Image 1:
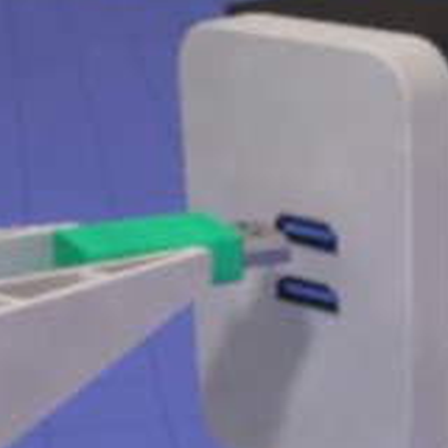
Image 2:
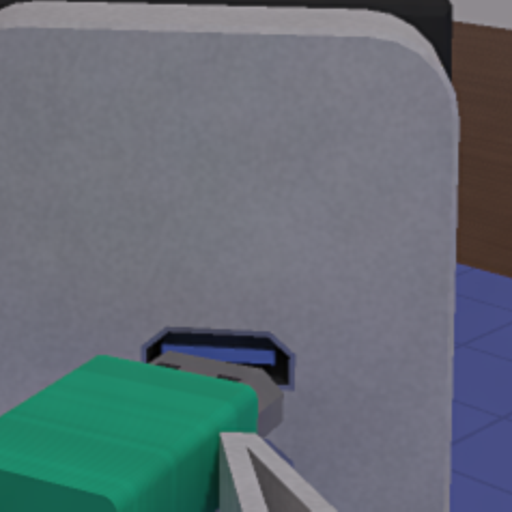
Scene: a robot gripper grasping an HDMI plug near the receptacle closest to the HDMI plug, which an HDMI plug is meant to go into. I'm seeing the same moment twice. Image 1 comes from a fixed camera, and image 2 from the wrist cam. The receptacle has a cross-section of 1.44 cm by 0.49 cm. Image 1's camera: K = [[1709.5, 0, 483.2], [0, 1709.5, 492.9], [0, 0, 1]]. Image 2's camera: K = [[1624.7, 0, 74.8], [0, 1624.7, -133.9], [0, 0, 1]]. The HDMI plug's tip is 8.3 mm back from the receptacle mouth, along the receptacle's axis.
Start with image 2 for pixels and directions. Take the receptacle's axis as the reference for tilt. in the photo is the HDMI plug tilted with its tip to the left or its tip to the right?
right
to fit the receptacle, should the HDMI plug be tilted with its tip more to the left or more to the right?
left
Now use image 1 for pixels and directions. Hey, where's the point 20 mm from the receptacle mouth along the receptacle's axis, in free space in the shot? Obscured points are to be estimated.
(224, 259)
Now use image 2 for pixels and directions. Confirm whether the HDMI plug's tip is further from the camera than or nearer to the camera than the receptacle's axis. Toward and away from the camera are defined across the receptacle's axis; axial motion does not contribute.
nearer
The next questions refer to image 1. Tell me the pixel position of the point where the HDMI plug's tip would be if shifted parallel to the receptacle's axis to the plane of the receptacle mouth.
(305, 228)
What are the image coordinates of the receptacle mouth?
(304, 232)
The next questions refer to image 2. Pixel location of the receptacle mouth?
(217, 357)
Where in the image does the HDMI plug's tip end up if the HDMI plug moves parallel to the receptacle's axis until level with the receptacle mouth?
(218, 350)
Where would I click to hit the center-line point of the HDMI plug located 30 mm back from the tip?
(59, 500)
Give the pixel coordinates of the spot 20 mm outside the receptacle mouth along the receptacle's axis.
(208, 442)
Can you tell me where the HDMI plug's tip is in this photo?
(215, 382)
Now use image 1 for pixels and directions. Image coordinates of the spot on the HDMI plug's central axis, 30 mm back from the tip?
(104, 261)
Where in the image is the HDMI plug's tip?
(272, 239)
